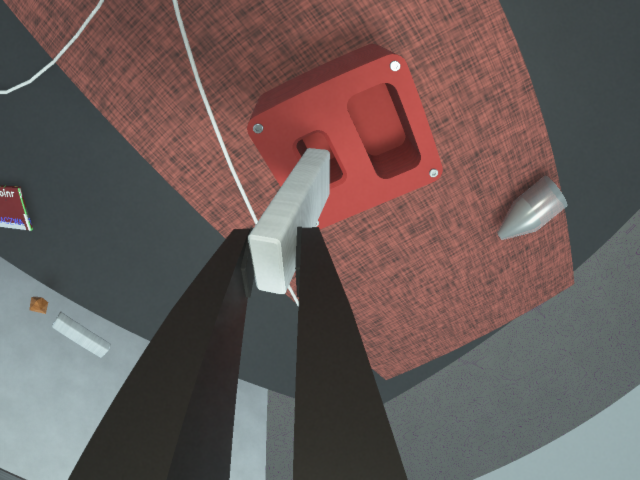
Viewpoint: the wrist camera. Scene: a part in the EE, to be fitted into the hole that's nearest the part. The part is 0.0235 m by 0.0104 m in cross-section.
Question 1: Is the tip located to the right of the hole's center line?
No

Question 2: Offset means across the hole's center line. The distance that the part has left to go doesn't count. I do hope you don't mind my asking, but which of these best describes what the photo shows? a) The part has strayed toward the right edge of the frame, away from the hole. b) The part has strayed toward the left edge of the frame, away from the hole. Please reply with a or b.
b

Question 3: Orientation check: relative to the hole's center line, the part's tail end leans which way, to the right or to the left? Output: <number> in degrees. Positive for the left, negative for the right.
18

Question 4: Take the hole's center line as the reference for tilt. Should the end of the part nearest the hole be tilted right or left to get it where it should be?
left

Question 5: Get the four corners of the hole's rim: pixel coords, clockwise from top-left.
[293, 144], [321, 131], [345, 178], [319, 190]

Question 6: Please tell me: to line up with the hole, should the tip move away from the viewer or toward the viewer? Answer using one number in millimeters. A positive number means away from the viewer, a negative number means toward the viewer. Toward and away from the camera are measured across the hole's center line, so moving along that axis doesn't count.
0

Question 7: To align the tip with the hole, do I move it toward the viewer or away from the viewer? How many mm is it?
0 mm

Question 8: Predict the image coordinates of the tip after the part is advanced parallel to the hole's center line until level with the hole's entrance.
[317, 163]

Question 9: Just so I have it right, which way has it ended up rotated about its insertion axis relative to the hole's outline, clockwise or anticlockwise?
Clockwise

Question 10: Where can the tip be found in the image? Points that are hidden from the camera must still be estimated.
[318, 172]

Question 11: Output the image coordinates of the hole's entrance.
[320, 162]

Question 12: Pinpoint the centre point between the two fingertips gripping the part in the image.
[277, 240]

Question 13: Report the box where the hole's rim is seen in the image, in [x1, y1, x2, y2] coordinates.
[293, 131, 345, 190]

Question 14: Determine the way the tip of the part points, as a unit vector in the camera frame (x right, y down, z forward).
[0.25, -0.61, 0.75]

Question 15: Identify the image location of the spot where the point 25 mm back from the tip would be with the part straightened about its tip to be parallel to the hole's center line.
[322, 200]

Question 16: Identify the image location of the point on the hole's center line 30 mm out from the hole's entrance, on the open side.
[324, 193]

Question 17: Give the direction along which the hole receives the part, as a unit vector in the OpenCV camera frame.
[-0.06, -0.60, 0.80]

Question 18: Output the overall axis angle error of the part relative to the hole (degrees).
18
